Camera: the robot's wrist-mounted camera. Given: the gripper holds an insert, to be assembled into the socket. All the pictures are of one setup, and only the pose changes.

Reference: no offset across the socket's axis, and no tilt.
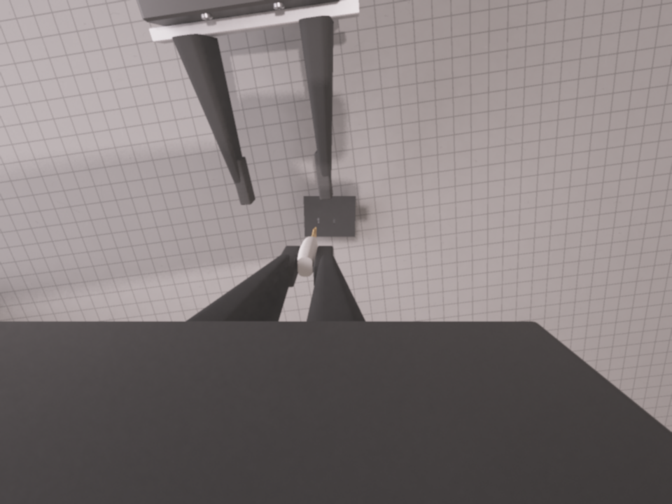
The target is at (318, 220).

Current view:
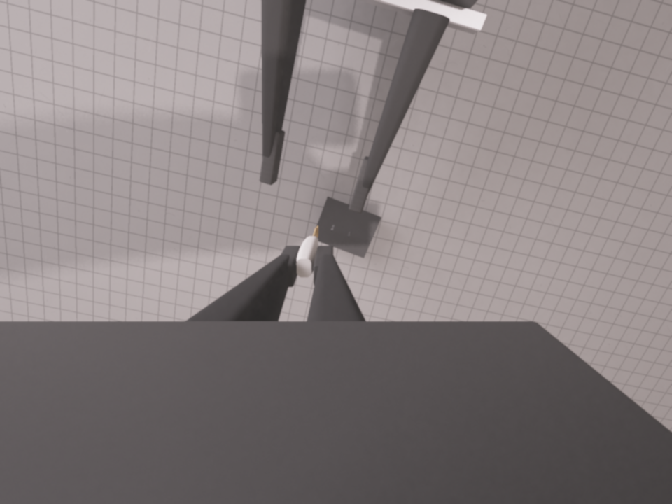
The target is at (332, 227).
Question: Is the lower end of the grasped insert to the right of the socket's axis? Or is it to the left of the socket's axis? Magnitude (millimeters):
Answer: 9.2 mm left
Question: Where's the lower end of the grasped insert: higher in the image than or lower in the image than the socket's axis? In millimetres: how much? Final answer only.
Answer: 0.9 mm higher
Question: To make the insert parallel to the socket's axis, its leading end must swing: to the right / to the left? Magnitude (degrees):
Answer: 1° left
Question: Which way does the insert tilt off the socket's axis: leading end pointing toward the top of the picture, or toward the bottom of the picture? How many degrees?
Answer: 1° up
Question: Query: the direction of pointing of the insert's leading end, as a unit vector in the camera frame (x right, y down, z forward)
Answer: [0.03, -0.31, 0.95]
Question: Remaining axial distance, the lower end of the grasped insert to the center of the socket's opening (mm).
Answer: Unclear from nearly end-on: about 0 to 19 mm. A side view would settle it.

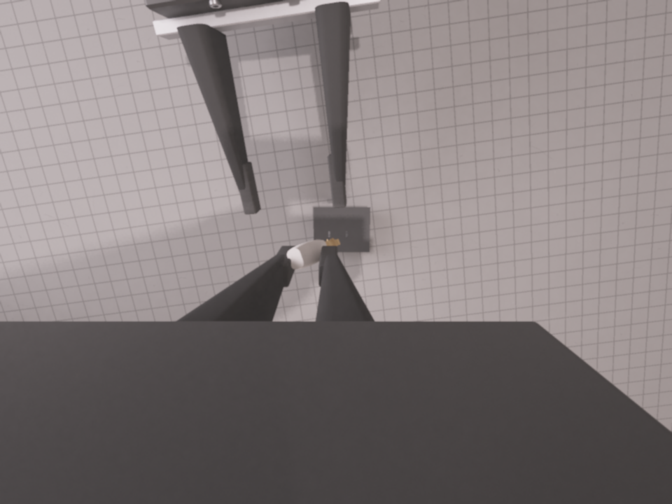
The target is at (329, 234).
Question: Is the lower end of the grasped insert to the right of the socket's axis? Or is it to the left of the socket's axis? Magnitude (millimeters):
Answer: 6.3 mm right
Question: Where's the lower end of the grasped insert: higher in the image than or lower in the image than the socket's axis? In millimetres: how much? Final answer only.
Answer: 3.4 mm lower
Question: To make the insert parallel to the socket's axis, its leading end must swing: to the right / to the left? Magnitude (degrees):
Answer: 16° left
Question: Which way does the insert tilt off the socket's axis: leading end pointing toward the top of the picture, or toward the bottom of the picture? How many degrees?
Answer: 3° down
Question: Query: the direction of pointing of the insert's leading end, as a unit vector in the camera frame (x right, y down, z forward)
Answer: [0.27, -0.14, 0.95]
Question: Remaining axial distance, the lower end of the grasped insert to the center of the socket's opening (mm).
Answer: Unclear from nearly end-on: about 2 to 23 mm. A side view would settle it.

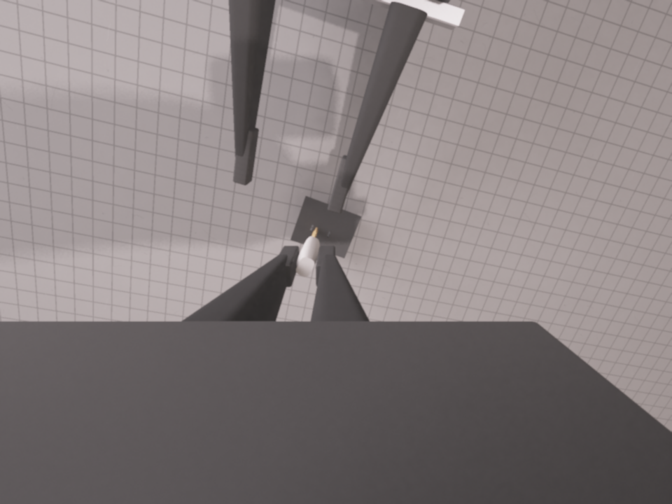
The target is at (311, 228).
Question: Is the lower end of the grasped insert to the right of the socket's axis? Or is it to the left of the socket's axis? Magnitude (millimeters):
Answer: 2.5 mm right
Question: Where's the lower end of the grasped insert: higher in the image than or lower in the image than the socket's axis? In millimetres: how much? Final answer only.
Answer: 1.1 mm lower
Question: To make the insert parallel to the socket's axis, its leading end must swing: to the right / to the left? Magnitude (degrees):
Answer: 3° left
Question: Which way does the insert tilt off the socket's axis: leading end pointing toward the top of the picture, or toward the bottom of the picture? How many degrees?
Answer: 1° down
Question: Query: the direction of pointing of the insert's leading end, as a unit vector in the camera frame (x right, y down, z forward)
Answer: [0.00, -0.29, 0.96]
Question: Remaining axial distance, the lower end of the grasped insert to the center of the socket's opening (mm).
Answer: Unclear from nearly end-on: about 0 to 14 mm. A side view would settle it.
